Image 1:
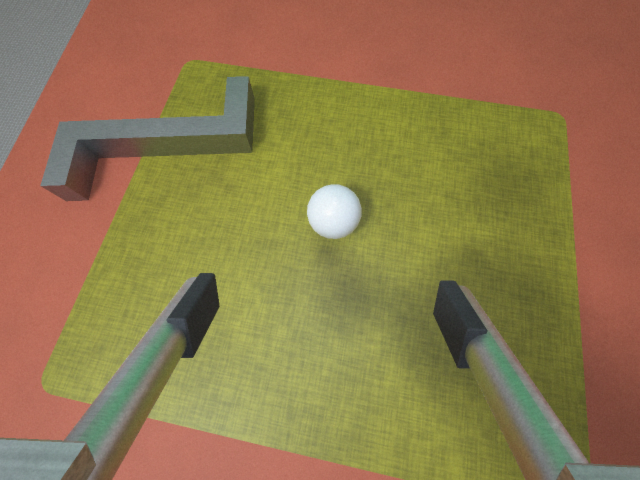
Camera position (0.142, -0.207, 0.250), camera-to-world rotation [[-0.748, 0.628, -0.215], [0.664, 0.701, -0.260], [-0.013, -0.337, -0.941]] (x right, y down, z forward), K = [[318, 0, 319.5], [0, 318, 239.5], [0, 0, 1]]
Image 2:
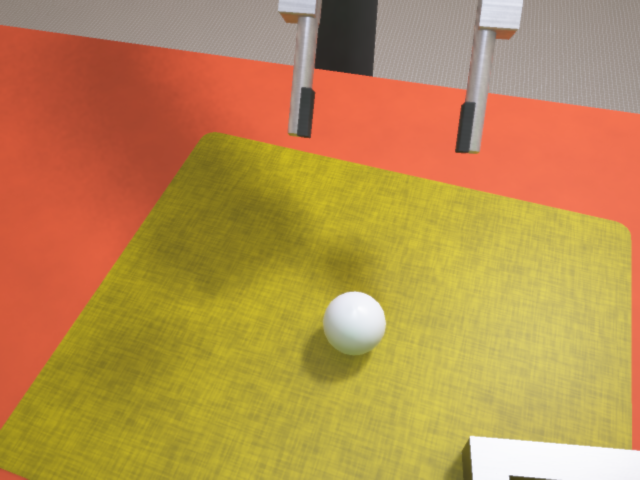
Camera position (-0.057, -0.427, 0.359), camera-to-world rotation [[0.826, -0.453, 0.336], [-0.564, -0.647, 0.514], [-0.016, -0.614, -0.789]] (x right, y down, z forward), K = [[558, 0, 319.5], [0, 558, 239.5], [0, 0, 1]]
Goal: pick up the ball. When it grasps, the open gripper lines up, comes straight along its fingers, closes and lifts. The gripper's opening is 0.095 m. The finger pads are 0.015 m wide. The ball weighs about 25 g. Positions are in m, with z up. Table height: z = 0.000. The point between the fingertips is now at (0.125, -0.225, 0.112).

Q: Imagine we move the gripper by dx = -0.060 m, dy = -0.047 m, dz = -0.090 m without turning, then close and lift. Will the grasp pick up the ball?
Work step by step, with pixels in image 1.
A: Open fingertips: (282, 216) and (403, 219)
Their height above the table: 0.022 m
Way in: clear.
The fingers overlap it by 0.017 m from their tips.
Width at the pads: 0.040 m
Once gripped, the pads press on it about 15° from head-on.
Weight: about 25 g
Center of mass: (334, 211)
The pads can hold that.
Answer: Yes.
